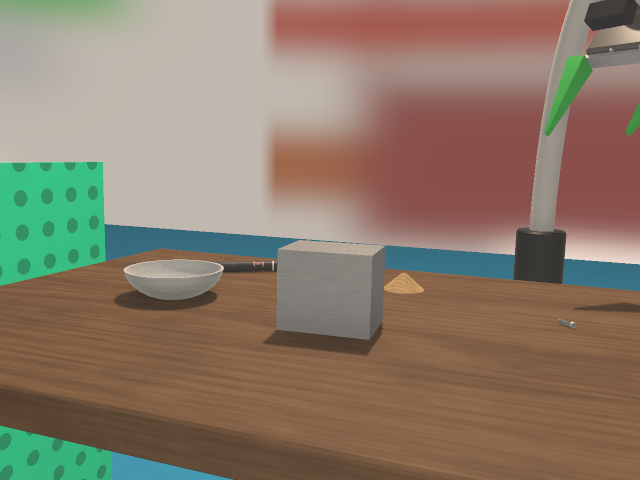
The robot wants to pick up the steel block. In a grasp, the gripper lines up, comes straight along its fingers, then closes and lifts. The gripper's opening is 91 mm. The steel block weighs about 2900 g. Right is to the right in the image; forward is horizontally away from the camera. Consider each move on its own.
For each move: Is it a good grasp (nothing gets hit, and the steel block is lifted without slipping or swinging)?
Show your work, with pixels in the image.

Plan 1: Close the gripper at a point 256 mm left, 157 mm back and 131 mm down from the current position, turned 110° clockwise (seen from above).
Open fingertips: [301, 278] and [402, 275]
Their height above the table: 51 mm
Way in: clear.
The fingers overlap it by 26 mm from their tips.
They meet a corner or a slope.
That's too steep for friction to hold.
Answer: No

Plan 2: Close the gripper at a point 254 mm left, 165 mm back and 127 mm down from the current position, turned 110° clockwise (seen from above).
Open fingertips: [304, 275] and [407, 271]
Their height above the table: 56 mm
Way in: clear.
The fingers overlap it by 16 mm from their tips.
They meet a corner or a slope.
That's too steep for friction to hold.
Answer: No
